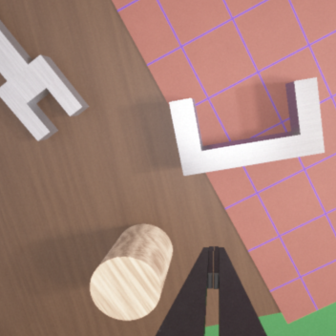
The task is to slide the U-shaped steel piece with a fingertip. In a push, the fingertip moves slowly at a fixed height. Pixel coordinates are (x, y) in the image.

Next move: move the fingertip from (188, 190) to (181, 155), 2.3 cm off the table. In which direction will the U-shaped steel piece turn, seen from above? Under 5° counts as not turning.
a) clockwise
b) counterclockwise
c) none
a
